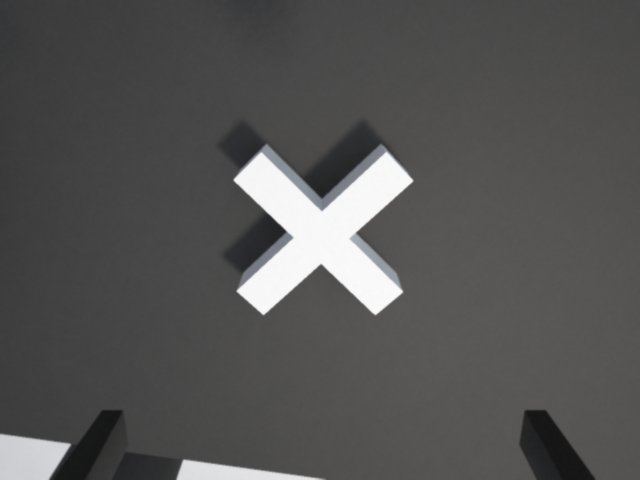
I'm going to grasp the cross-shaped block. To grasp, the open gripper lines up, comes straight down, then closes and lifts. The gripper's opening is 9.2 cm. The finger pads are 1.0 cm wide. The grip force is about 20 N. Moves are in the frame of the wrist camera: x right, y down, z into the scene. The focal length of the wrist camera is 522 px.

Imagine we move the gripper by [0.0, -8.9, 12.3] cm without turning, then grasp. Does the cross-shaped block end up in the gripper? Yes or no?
No

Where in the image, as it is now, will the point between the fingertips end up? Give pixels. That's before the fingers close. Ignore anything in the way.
[322, 142]
